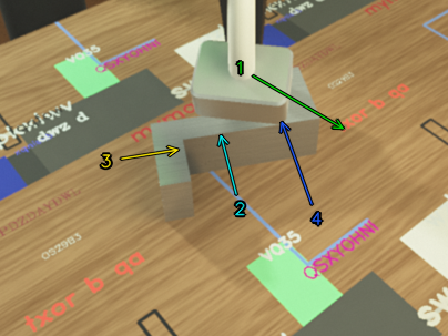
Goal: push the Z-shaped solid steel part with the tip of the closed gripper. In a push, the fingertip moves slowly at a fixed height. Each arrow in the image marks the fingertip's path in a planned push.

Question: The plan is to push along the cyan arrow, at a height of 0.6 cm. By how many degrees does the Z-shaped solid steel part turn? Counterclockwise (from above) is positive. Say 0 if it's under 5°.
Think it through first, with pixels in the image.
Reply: The push goes from (236, 194) to (220, 135).
In the image, it goes mostly up.
The center of mass is at (236, 139). Projected to the push's height, it's at (236, 151).
The push's line passes left of the center of mass.
Pushing up, left of the center of mass, turns it clockwise.
Answer: -21
